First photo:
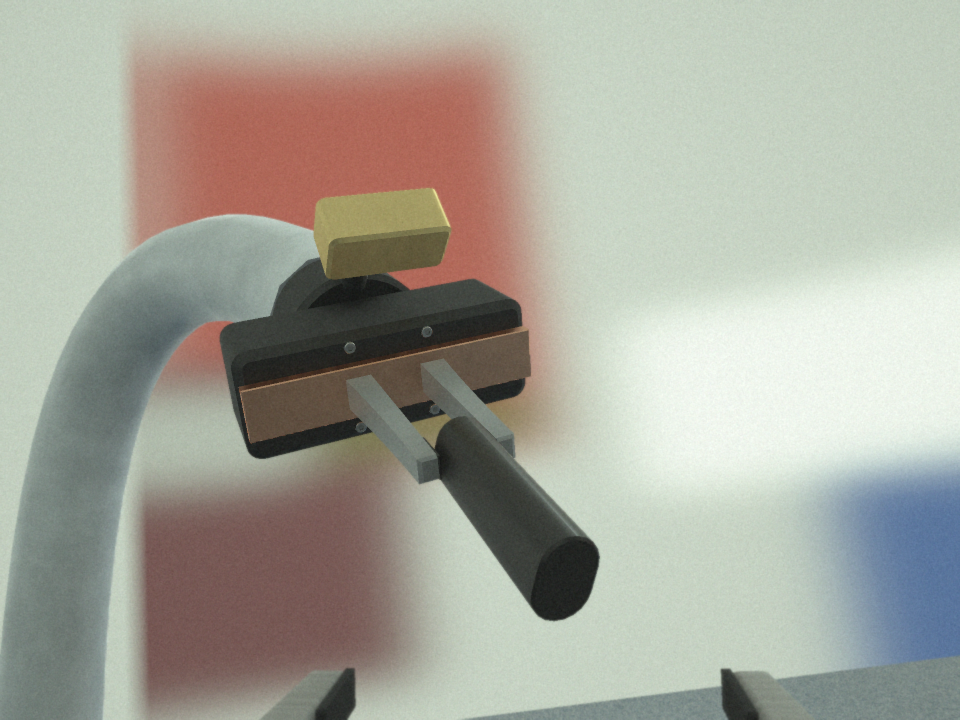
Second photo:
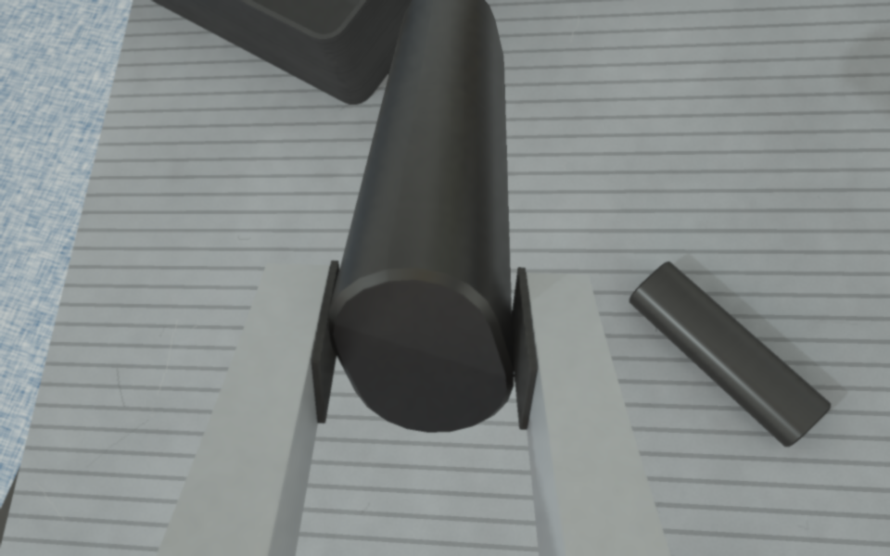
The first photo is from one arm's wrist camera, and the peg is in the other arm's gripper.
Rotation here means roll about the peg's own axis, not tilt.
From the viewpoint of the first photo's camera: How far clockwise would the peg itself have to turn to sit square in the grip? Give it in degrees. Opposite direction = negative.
-18
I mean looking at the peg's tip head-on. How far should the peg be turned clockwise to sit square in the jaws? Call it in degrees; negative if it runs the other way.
-18
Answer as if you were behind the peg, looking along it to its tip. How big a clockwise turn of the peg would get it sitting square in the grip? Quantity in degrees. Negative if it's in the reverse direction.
+18
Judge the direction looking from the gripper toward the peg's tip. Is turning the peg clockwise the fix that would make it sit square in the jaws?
yes
